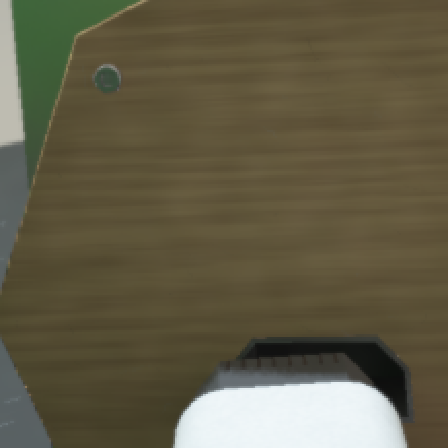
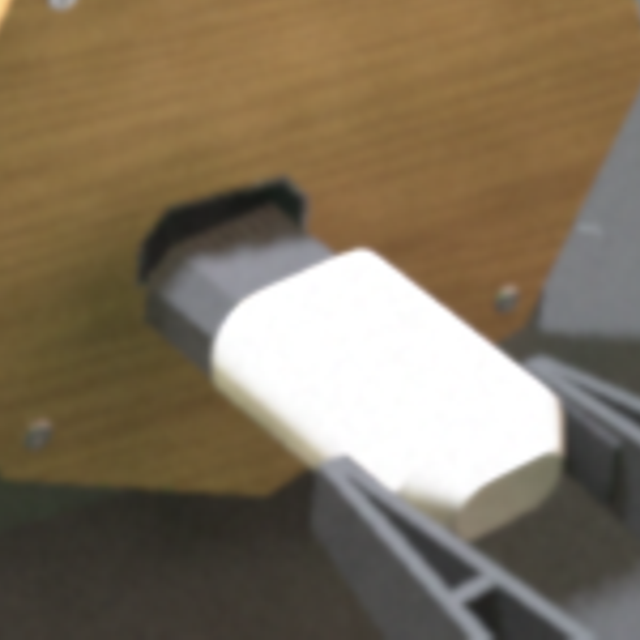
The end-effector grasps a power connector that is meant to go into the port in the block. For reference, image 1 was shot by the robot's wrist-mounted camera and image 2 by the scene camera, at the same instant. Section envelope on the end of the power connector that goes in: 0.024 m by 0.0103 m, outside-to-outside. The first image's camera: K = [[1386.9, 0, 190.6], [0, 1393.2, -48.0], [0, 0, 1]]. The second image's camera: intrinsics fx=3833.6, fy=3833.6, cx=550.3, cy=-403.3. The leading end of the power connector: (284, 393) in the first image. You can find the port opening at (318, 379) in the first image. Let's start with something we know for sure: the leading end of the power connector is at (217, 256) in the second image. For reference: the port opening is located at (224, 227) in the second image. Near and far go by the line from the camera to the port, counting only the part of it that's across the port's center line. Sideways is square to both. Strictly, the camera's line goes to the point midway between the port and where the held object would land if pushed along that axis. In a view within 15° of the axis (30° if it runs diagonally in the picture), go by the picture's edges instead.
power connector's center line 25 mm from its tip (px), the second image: (339, 356)
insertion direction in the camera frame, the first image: [0.23, -0.05, 0.97]
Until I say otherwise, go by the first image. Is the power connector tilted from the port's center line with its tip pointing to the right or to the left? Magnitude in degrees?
11° left
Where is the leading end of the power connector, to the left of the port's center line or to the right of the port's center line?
left
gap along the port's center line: 5 mm
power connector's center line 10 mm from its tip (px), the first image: (286, 422)
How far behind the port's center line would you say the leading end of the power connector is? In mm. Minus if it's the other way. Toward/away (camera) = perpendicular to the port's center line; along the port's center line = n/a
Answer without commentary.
+2
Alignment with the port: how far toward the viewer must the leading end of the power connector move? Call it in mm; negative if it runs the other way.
+2
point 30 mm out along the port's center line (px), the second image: (332, 355)
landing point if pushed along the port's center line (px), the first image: (290, 379)
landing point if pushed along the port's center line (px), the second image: (198, 234)
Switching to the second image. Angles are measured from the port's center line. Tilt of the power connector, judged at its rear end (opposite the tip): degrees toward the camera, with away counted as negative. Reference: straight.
-7°
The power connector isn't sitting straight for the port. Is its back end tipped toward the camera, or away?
Away
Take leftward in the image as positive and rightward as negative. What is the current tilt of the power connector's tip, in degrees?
9°
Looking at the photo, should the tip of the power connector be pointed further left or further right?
It should be pointed further right.
